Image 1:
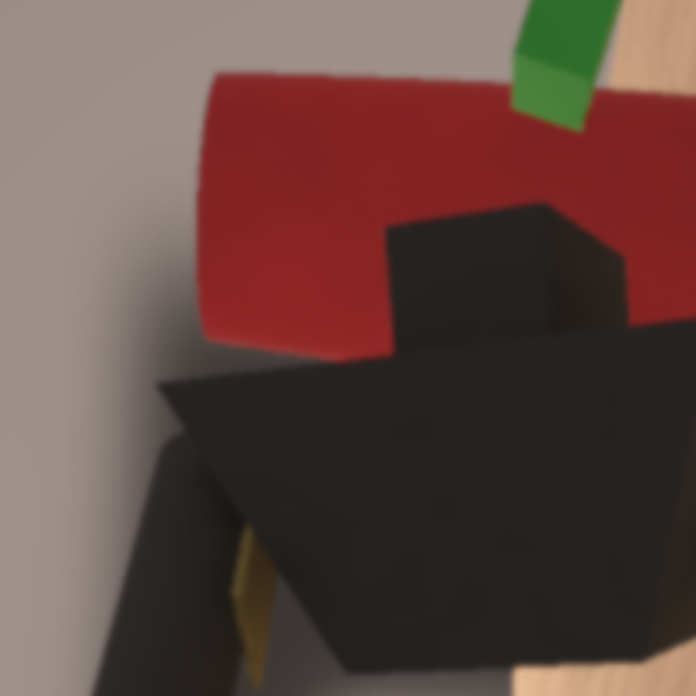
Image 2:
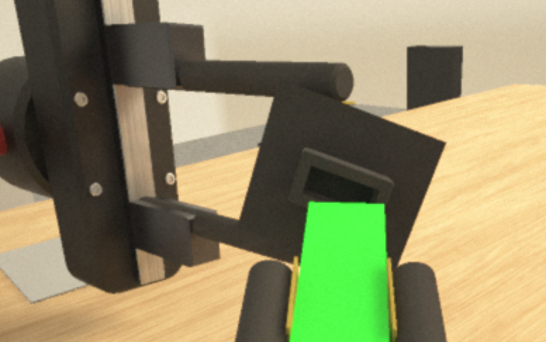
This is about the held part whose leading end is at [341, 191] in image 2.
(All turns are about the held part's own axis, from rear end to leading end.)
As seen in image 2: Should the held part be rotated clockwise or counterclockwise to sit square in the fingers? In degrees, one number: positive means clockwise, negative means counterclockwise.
-18
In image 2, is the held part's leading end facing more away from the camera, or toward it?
Toward
